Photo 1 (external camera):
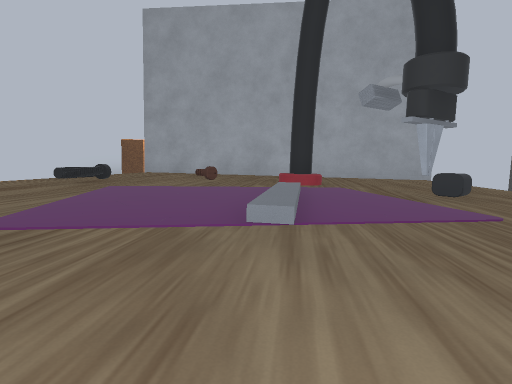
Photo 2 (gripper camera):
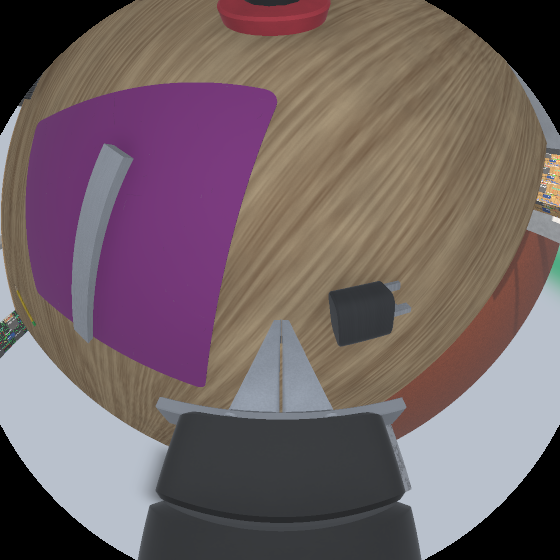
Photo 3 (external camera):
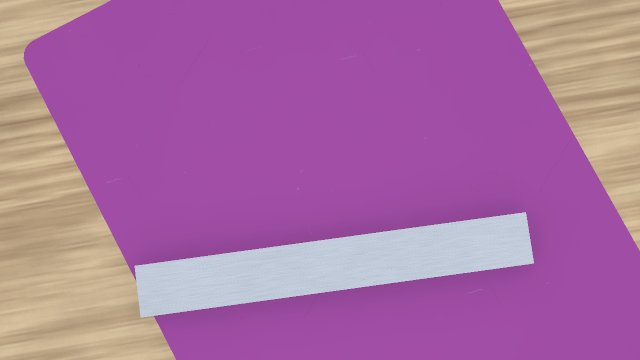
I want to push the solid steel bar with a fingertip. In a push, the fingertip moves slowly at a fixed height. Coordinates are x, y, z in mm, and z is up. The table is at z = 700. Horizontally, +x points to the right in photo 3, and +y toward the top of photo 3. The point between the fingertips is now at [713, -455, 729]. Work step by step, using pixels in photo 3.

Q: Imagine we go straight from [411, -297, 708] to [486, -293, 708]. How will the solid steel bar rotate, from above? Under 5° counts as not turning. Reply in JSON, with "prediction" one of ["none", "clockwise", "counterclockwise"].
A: Center of mass: [334, 264]
Path: [65, 279] to [180, 273]
The line of the push goes through the center of mass.
That leaves almost no lever to turn it.
Answer: {"prediction": "none"}
